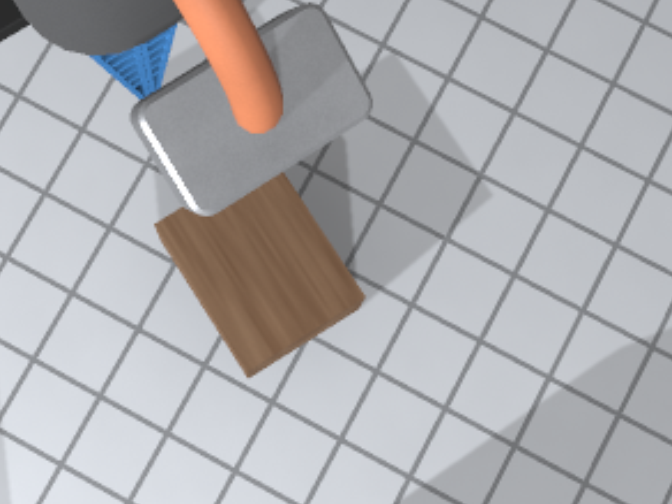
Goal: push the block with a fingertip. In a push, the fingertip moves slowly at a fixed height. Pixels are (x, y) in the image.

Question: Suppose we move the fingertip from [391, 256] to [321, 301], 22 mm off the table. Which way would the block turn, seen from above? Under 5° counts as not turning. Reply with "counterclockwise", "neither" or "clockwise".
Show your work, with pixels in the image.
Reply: In the image, it goes mostly left.
The center of mass is at [259, 267].
The push's line passes below the center of mass.
Pushing left, below the center of mass, turns it clockwise.
Answer: clockwise
